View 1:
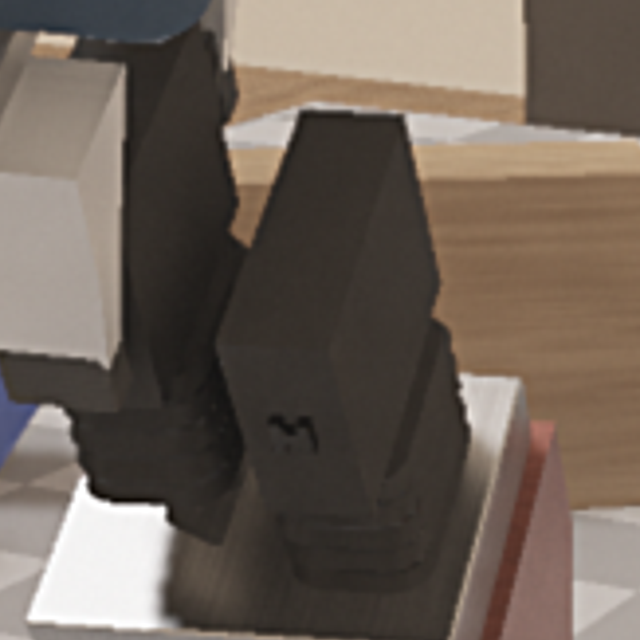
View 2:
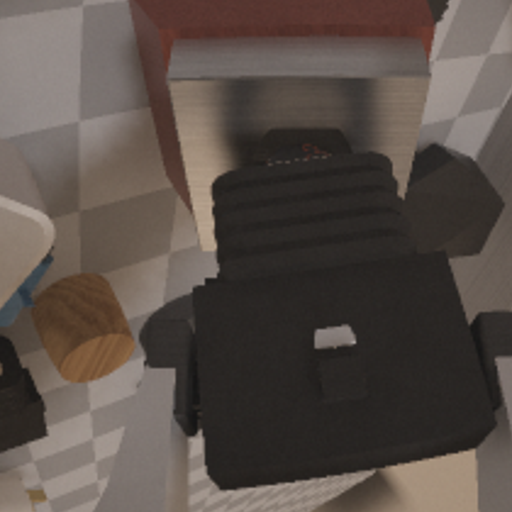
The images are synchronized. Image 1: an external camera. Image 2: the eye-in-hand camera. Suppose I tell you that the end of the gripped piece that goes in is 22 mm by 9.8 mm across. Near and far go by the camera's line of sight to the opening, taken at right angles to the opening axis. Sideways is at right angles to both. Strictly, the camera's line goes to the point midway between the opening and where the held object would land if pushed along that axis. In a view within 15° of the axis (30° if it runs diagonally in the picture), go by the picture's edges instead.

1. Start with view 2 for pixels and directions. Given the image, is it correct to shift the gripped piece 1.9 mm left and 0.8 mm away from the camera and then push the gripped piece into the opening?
Not yet. That move goes the wrong way. Swing the gripped piece's rear end 6° left, pivoting on its tip. Twist it 3° clockwise, as seen from its rear end. Shift the gripped piece 1.9 mm right and 0.8 mm away from the camera. Then push it straight in.
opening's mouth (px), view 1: (208, 484)
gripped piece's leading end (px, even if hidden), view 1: (196, 482)
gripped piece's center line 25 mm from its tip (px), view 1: (162, 346)
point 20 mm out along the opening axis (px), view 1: (177, 388)
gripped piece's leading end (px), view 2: (294, 151)
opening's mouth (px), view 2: (303, 144)
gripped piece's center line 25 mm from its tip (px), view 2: (314, 252)
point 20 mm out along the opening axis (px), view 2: (307, 221)
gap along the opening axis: 2.6 mm
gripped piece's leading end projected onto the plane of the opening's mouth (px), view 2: (294, 142)
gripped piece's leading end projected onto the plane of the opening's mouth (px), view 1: (200, 494)

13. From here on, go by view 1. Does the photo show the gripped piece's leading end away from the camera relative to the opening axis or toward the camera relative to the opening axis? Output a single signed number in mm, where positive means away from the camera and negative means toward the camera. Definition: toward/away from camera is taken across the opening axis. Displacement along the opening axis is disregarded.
-1.4

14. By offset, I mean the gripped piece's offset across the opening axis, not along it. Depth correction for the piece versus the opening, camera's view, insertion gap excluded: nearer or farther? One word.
farther

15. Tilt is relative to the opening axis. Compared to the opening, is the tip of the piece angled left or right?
Left.
